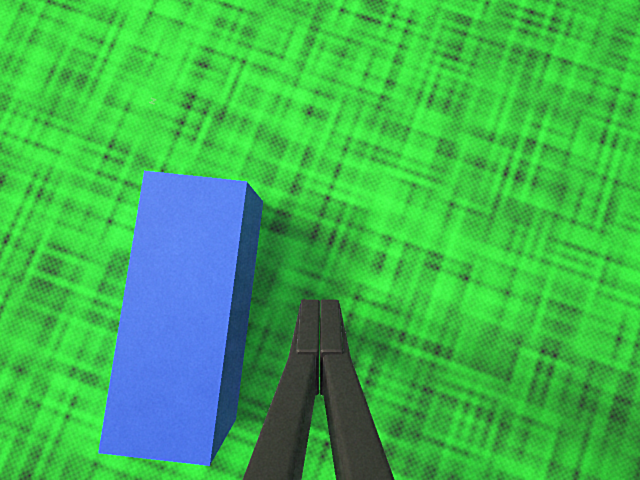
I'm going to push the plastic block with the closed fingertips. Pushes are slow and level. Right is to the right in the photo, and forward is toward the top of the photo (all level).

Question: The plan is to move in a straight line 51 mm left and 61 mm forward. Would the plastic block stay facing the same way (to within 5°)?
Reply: No

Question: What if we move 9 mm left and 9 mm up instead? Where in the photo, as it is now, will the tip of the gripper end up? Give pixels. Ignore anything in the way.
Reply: [293, 323]

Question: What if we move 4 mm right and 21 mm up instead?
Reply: [331, 328]

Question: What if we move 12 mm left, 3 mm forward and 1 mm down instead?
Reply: [290, 310]
